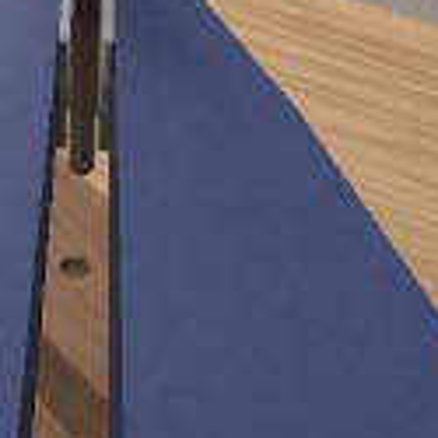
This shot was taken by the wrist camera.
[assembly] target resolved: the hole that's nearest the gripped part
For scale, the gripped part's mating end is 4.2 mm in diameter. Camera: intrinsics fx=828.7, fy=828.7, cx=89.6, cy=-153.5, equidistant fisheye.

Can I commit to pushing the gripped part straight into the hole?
Yes. It's lined up and straight, so slide it straight in.
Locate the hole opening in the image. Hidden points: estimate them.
[75, 267]
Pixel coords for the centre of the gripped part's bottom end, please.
[81, 169]
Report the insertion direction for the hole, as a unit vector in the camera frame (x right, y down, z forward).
[-0.03, 0.96, 0.29]
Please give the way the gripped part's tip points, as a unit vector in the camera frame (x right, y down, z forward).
[-0.03, 0.96, 0.29]
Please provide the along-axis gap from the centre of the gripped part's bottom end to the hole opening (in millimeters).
22.4 mm
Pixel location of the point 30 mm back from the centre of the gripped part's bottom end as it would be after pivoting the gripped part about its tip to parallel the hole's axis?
[87, 2]
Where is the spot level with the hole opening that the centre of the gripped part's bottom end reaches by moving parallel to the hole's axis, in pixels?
[77, 267]
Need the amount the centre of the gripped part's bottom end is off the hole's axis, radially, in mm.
0.3 mm
